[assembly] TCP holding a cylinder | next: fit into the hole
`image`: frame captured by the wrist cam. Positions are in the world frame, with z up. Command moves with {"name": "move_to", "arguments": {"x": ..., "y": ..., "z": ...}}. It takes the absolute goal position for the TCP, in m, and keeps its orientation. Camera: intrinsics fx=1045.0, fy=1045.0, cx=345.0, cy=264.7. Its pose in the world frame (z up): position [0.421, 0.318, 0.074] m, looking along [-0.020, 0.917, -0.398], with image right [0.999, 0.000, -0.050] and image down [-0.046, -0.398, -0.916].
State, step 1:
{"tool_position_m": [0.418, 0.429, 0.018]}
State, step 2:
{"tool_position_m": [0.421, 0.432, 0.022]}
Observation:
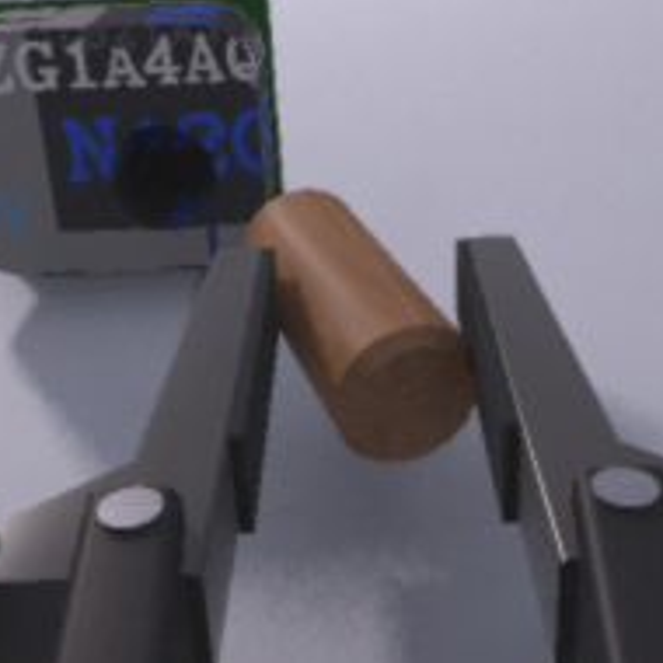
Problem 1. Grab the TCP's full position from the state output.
[0.421, 0.432, 0.022]
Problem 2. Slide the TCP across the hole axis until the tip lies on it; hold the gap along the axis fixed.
{"name": "move_to", "arguments": {"x": 0.398, "y": 0.432, "z": 0.023}}
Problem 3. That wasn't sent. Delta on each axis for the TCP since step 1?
[0.003, 0.003, 0.004]
